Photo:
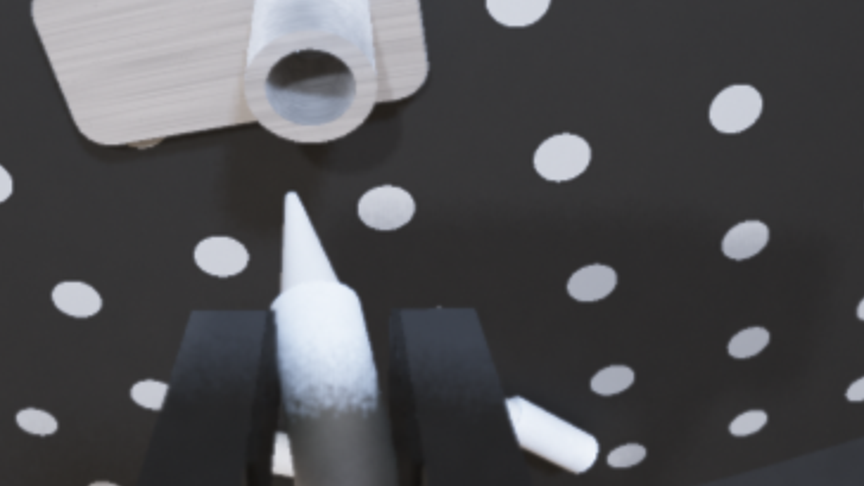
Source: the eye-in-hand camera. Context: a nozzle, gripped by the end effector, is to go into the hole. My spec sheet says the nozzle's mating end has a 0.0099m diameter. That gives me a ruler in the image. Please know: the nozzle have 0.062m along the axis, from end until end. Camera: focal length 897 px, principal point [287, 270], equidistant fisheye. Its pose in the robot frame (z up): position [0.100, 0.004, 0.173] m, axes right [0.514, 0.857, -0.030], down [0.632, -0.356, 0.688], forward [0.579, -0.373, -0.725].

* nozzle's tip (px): [291, 197]
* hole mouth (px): [310, 88]
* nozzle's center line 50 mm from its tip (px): [342, 455]
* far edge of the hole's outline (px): [309, 125]
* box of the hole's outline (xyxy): [265, 49, 356, 125]
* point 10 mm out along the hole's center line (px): [310, 119]
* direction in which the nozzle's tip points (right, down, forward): [-0.13, -0.72, 0.68]
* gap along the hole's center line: 19 mm
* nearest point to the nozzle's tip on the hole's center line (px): [309, 152]
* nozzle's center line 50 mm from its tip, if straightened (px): [281, 446]
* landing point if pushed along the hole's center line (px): [294, 131]
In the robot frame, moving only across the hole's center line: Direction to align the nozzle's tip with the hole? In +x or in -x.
-x
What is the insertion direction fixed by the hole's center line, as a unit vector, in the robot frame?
[0.00, 0.00, -1.00]
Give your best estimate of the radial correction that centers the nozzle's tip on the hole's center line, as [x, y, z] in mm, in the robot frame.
[-6.5, 7.2, 0.0]
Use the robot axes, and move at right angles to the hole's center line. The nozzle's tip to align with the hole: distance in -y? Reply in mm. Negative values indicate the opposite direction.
-7
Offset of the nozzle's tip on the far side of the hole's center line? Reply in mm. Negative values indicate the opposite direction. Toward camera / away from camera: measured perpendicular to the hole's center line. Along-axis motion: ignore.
9
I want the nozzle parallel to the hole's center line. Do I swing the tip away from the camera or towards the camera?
away
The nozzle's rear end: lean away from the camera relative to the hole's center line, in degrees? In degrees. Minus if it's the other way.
3
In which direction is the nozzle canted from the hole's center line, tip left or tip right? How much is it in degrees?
left, 9°
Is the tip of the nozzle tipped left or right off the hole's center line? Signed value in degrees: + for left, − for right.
9
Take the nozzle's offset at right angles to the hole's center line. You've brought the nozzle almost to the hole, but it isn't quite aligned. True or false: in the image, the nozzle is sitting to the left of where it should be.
True
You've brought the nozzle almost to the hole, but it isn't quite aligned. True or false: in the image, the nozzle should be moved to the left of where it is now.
False
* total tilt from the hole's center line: 10°
